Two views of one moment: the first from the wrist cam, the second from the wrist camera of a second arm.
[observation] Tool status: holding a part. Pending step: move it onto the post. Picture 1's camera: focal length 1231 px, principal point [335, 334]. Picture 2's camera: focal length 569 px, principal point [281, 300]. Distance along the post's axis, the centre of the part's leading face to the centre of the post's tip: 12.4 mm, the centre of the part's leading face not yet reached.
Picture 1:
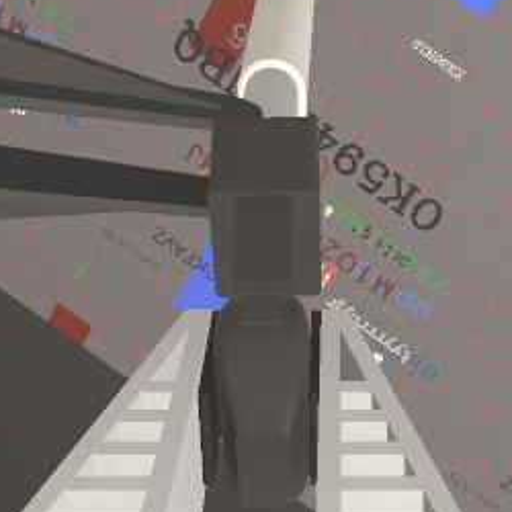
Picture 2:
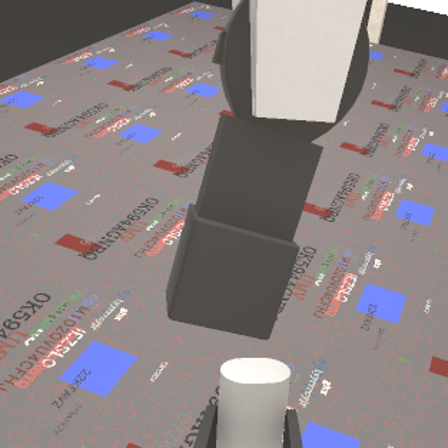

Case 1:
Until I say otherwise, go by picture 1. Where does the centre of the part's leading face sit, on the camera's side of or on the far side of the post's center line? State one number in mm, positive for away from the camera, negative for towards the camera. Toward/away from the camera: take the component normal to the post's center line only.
-10
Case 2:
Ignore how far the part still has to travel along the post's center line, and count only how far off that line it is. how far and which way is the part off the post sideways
1 mm right
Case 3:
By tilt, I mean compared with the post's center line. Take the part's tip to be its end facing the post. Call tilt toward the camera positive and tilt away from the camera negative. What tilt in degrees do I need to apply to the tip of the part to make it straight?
-12°
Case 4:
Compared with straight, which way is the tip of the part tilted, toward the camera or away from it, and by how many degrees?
Toward the camera, 12°
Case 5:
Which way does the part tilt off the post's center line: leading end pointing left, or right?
left
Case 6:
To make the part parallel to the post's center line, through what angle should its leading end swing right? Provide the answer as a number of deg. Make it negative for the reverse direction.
4
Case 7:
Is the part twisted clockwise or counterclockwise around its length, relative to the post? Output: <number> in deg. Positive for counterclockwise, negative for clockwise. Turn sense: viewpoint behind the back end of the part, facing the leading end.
-1
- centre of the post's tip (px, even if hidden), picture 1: [259, 191]
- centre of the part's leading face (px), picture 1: [266, 170]
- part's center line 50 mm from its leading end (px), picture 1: [265, 377]
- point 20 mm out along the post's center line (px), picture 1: [252, 239]
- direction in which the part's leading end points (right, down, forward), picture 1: [-0.04, -0.69, 0.73]
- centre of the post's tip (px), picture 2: [255, 370]
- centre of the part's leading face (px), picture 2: [215, 315]
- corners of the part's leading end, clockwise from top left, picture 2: [165, 290], [256, 311], [270, 341], [167, 319]
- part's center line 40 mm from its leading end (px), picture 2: [271, 131]
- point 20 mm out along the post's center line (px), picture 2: [263, 287]
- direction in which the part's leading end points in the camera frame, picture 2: [-0.31, 0.91, 0.28]
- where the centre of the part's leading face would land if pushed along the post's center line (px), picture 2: [212, 365]
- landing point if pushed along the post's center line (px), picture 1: [270, 143]
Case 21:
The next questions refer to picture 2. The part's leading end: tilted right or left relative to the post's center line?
left
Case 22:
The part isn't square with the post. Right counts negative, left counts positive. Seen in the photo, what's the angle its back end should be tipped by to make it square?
12°
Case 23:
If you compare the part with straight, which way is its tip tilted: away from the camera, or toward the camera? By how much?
Toward the camera, 4 degrees
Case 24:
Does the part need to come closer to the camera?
Yes.
